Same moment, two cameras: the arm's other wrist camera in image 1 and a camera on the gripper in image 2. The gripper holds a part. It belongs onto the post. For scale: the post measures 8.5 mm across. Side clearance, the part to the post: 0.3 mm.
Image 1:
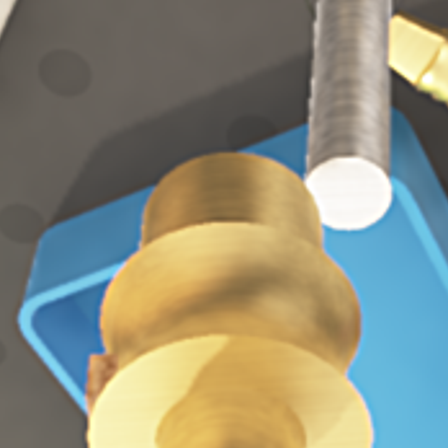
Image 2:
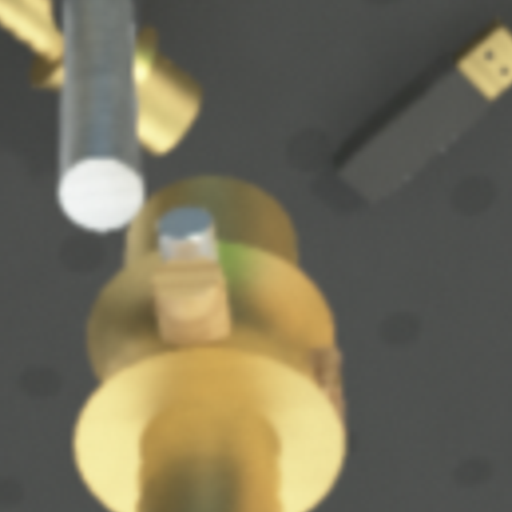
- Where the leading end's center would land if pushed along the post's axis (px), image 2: (206, 201)
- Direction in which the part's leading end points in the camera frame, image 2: [-0.01, -0.73, 0.68]
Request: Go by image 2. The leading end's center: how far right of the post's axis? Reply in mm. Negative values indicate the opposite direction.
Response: 10.8
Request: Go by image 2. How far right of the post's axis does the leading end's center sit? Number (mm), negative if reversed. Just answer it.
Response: 10.8
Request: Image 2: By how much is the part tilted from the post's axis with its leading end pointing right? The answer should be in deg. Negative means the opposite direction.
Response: 4
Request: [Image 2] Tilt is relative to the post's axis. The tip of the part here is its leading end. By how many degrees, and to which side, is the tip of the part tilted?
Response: 4° to the right
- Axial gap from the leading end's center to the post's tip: 7.9 mm
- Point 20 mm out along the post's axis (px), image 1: (342, 328)
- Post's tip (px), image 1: (347, 193)
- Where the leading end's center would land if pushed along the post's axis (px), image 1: (238, 177)
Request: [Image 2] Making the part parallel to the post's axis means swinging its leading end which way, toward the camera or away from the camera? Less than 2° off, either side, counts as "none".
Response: none
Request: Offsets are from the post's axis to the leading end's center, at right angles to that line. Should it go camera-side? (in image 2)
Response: Yes.
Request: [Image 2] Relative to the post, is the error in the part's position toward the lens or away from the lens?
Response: Away from the lens
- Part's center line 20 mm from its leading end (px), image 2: (210, 382)
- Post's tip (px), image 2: (101, 194)
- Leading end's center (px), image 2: (211, 247)
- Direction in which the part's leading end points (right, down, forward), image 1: [-0.01, -0.73, 0.68]
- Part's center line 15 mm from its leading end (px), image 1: (231, 331)
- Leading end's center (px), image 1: (232, 227)
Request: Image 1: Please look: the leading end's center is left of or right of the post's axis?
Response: Left
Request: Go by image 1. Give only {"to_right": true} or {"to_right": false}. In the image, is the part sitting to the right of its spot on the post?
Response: {"to_right": false}
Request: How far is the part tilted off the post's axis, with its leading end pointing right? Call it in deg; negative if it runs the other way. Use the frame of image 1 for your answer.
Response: -4
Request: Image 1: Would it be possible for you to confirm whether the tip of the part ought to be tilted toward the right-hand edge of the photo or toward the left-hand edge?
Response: It ought to be tilted toward the right-hand edge.
